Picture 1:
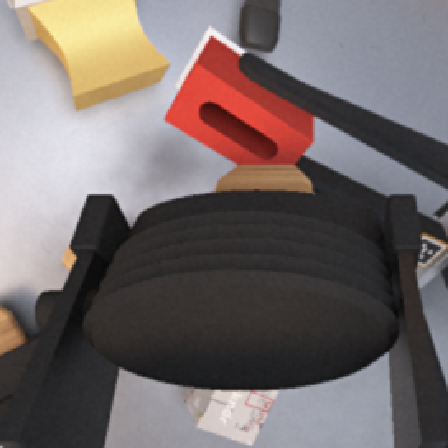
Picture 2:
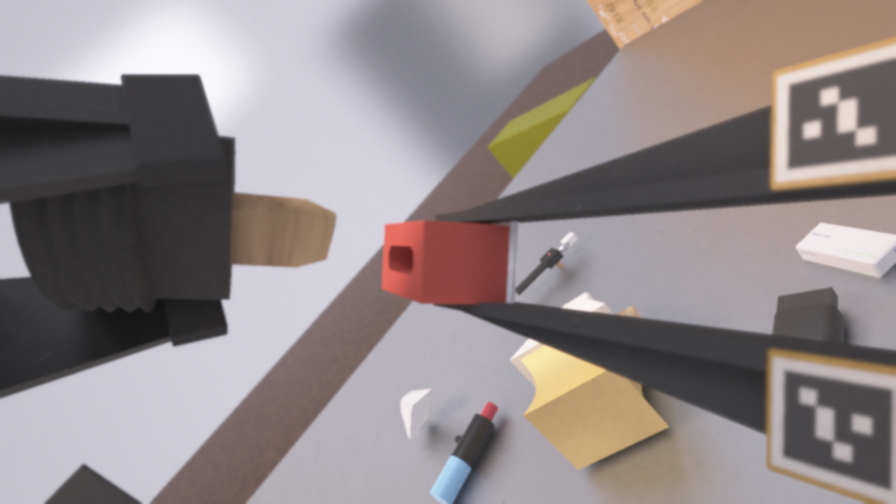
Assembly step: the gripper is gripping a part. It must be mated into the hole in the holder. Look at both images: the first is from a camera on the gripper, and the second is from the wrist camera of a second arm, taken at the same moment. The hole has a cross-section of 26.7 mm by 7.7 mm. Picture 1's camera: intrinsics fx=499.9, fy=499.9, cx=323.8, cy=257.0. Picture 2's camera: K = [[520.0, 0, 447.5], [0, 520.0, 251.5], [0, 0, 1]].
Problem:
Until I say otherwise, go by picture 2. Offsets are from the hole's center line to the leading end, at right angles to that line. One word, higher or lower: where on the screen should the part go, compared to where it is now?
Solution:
lower
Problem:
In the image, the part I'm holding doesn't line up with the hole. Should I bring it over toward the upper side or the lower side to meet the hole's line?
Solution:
lower
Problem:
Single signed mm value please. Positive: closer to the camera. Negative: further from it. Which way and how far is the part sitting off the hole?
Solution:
9
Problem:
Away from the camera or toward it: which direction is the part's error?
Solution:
Toward the camera.
